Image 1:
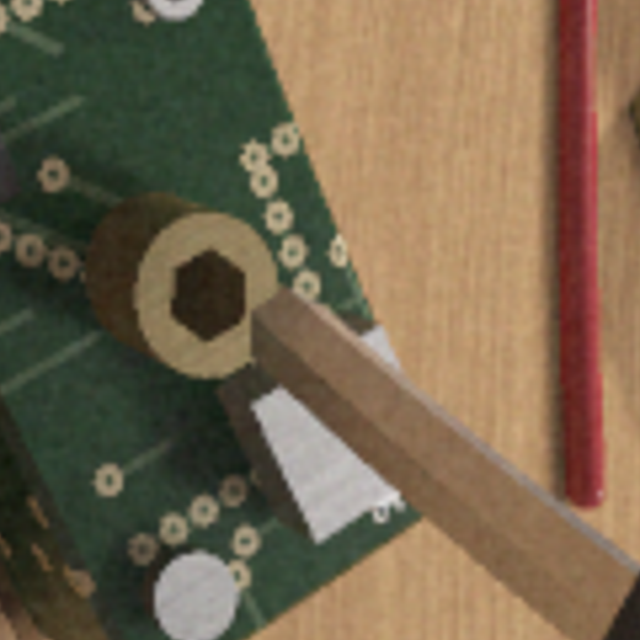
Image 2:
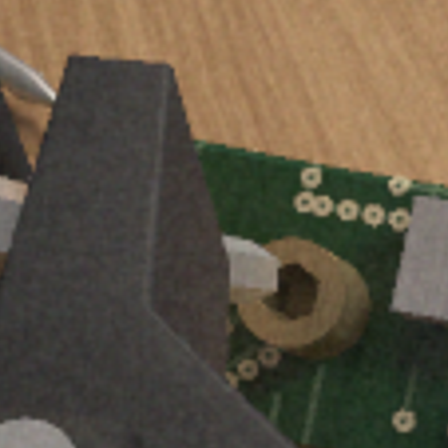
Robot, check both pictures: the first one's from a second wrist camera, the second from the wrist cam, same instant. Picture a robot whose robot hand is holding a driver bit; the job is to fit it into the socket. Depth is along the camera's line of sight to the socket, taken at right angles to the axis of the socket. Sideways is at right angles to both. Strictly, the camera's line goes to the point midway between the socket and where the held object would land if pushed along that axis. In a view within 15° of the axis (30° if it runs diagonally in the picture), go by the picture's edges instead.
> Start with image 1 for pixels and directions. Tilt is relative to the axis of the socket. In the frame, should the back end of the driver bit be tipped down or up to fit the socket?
up

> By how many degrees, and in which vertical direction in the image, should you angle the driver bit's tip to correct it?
12° down

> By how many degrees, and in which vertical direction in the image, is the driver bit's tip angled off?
12° up

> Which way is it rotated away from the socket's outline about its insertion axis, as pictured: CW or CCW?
CCW
